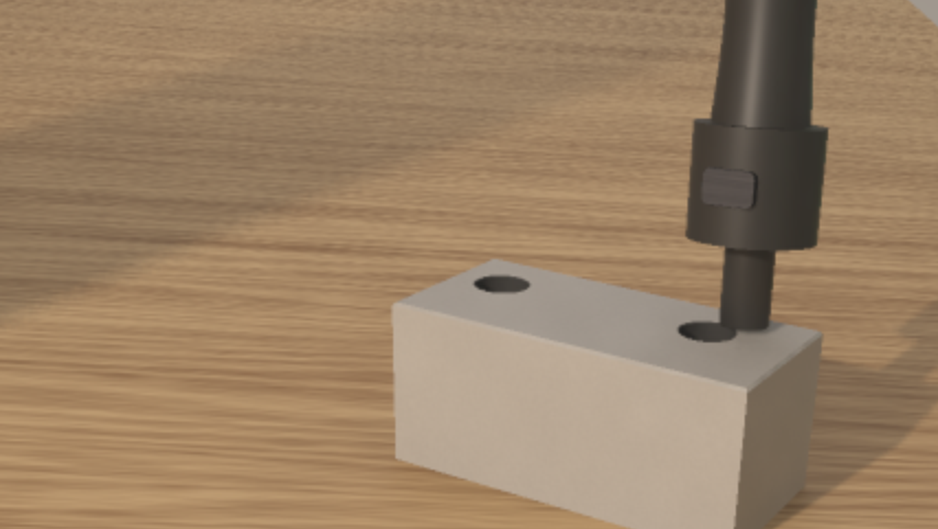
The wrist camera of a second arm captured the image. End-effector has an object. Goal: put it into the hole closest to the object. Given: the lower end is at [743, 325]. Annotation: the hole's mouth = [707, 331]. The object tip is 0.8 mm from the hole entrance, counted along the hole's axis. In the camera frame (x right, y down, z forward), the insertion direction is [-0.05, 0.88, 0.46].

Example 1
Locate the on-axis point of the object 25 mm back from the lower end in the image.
[755, 186]

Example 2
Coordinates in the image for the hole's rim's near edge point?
[705, 341]

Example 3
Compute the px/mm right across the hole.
5.5

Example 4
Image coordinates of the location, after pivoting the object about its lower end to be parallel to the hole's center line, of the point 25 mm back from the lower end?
[756, 189]

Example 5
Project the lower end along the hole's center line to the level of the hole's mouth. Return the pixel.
[743, 329]

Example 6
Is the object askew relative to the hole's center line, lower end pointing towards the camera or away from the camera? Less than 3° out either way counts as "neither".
Towards

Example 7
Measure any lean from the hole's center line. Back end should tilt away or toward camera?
toward
